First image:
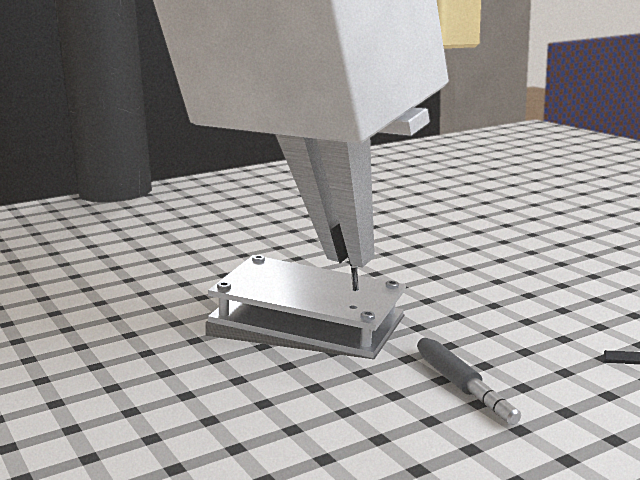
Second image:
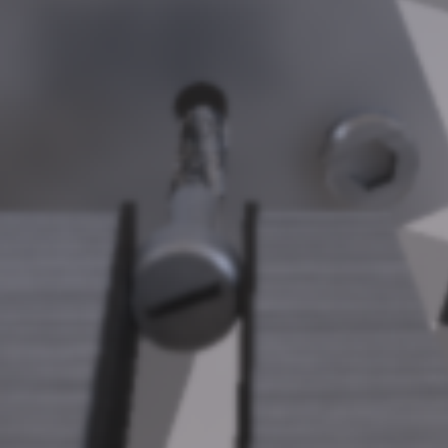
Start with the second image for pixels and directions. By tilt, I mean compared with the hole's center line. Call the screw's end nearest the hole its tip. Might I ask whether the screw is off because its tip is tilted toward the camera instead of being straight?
Yes

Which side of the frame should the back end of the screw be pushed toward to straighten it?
Right

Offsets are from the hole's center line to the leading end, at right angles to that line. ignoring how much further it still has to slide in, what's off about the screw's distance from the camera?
it's too close

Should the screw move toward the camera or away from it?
away
